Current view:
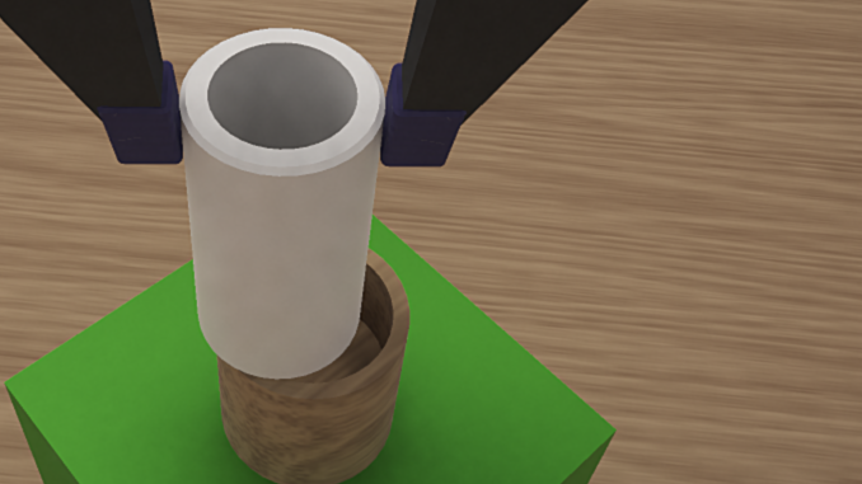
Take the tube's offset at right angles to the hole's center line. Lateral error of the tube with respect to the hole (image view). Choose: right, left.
Left
